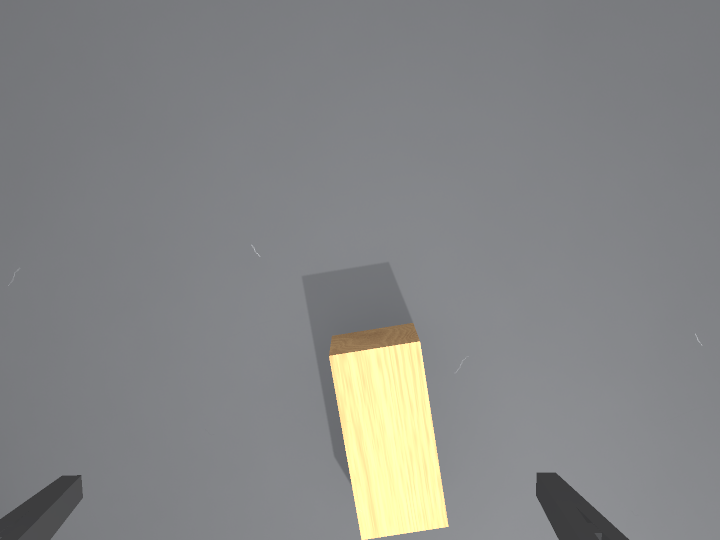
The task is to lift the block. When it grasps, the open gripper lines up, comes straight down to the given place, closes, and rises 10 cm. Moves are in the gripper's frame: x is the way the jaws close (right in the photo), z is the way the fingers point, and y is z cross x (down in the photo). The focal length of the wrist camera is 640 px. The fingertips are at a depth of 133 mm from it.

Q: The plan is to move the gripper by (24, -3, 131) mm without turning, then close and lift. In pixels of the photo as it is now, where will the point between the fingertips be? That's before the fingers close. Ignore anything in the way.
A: (390, 320)

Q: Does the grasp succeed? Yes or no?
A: No
